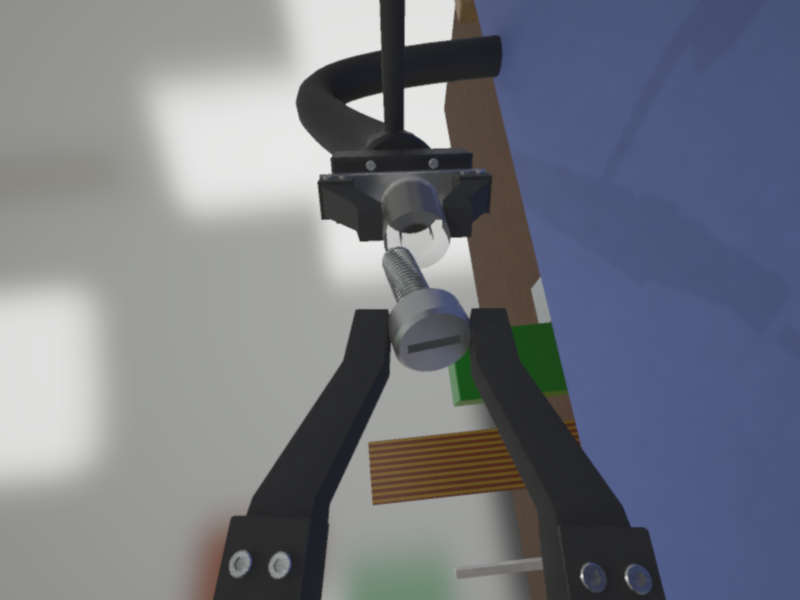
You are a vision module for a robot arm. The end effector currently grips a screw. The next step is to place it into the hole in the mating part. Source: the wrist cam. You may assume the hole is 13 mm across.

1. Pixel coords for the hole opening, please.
(417, 241)
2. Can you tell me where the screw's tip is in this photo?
(396, 259)
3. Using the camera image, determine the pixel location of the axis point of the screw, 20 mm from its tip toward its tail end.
(410, 288)
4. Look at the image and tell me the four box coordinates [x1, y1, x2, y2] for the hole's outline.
[400, 226, 434, 256]
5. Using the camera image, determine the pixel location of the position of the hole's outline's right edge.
(434, 239)
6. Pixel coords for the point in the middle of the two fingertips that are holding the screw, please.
(429, 318)
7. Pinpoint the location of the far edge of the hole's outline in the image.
(418, 255)
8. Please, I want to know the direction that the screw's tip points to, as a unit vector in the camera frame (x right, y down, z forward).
[-0.22, -0.55, 0.80]
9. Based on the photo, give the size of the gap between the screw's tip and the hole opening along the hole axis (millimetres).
7.7 mm
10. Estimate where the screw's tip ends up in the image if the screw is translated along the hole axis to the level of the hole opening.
(395, 248)
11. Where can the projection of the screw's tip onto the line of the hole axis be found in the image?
(419, 252)
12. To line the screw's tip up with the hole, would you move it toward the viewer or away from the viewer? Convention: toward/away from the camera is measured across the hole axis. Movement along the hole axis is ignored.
toward
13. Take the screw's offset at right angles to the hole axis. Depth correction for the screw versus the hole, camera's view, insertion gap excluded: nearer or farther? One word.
nearer
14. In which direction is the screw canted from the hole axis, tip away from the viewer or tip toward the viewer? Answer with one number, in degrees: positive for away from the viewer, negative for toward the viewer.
3
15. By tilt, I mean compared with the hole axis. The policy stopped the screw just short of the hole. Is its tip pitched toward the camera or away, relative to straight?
Its tip is pitched away from the camera.
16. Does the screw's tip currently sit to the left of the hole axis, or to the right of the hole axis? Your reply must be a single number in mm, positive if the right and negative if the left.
-8.4
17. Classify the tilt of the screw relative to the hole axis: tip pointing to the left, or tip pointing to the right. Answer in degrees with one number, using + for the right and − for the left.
-10
